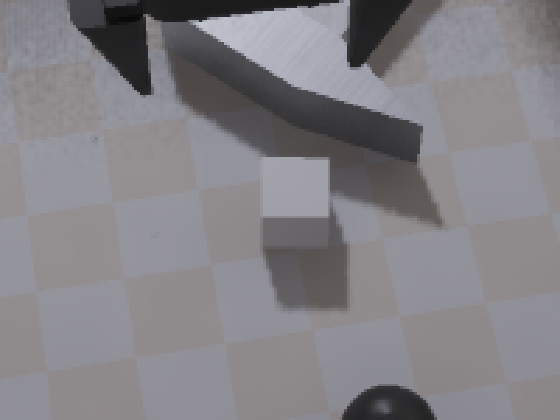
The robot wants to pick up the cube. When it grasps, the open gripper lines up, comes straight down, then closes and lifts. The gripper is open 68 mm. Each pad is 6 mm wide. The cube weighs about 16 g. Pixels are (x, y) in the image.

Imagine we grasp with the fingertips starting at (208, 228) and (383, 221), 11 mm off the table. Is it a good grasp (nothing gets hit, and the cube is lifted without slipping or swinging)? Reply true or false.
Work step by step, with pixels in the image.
Way in: clear.
The fingers overlap it by 15 mm from their tips.
Width at the pads: 25 mm
Once gripped, the pads press on it head-on.
Weight: about 16 g
Center of mass: (294, 203), 9 mm horizontally from the middle of where it's gripped
The pads can hold that.
Answer: true
